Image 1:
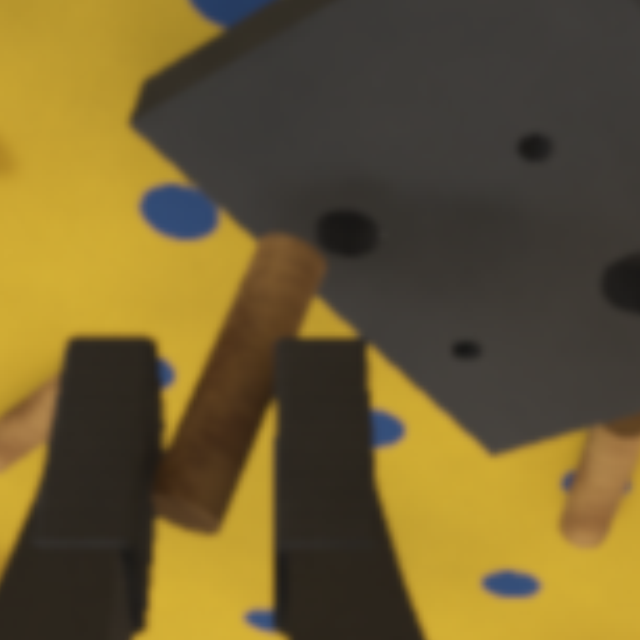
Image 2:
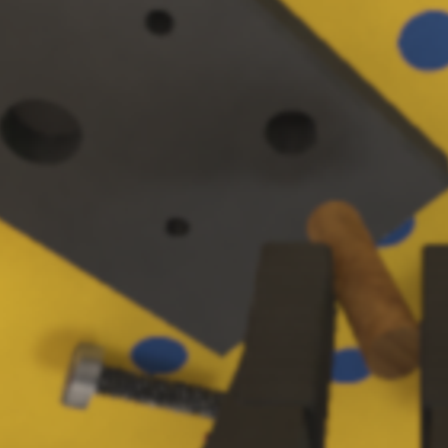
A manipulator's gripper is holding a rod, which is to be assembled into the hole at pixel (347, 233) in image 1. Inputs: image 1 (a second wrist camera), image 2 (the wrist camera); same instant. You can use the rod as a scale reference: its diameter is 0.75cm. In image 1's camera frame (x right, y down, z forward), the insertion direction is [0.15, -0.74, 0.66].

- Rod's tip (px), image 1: (290, 257)
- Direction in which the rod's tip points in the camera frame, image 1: [0.34, -0.79, 0.52]
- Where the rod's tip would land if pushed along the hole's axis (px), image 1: (305, 178)
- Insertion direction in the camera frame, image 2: [-0.13, -0.60, 0.79]
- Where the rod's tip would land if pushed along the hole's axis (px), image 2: (328, 175)
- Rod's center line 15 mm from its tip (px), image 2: (362, 283)
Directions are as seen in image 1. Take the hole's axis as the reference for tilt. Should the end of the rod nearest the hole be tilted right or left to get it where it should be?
left
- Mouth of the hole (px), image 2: (291, 133)
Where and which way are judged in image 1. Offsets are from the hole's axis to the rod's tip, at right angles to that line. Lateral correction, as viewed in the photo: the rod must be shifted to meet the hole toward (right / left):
Right
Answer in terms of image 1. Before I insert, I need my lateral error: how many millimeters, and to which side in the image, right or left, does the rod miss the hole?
5.5 mm, left
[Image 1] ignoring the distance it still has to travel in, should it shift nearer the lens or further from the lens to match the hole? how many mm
further from the lens, 7.6 mm
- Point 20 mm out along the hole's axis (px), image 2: (294, 220)
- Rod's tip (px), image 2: (333, 225)
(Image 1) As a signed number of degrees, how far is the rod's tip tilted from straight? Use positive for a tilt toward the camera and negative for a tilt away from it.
+9°
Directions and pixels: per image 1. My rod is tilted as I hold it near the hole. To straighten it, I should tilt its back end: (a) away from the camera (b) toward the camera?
b
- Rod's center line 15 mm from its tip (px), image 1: (239, 379)
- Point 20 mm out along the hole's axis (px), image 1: (326, 373)
